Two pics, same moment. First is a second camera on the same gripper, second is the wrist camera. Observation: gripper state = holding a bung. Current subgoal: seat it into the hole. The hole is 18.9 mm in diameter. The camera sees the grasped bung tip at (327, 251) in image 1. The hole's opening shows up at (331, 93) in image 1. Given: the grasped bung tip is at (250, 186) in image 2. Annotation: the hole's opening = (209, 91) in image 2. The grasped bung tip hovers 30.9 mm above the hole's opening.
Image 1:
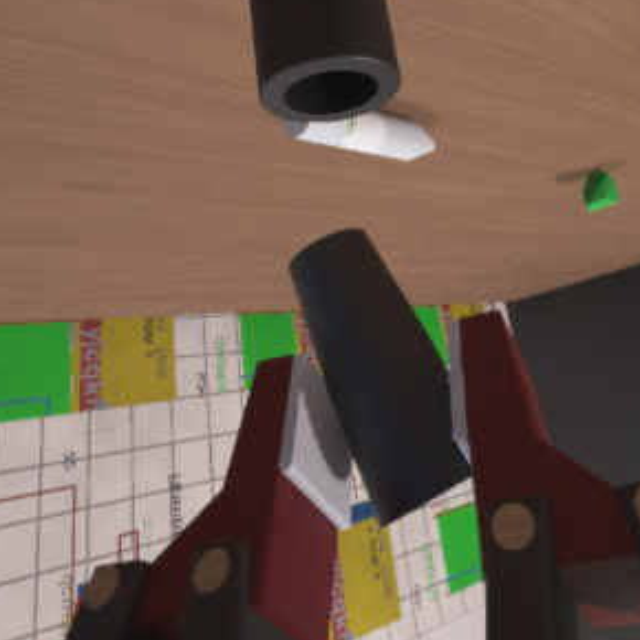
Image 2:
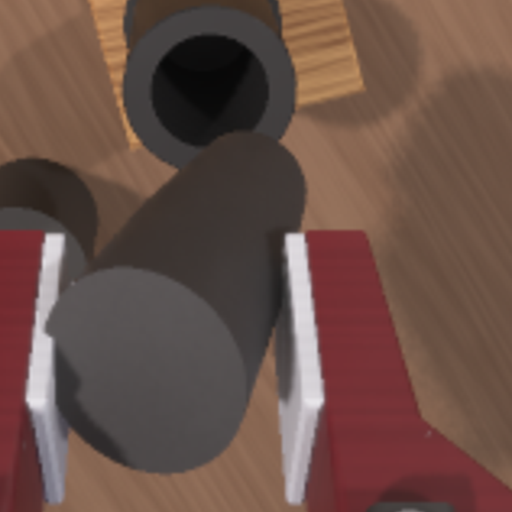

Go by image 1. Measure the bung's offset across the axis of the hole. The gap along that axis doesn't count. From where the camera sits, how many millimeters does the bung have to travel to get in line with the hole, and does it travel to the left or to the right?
4.7 mm, to the right
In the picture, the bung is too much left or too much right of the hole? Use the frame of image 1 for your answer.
Too much left
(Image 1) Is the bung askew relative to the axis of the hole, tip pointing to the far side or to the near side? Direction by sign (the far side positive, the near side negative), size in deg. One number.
6.5
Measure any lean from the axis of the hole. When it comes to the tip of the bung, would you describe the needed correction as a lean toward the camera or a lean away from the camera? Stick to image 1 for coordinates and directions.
Toward
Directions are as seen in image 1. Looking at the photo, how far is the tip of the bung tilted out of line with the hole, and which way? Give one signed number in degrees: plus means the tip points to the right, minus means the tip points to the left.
-16.6°
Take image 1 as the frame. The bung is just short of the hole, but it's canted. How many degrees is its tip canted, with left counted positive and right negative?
+16.6°
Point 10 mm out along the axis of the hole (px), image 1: (338, 140)
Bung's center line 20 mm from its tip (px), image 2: (207, 259)
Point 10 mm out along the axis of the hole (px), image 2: (212, 113)
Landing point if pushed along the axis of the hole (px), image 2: (235, 106)
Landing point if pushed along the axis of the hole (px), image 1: (307, 94)
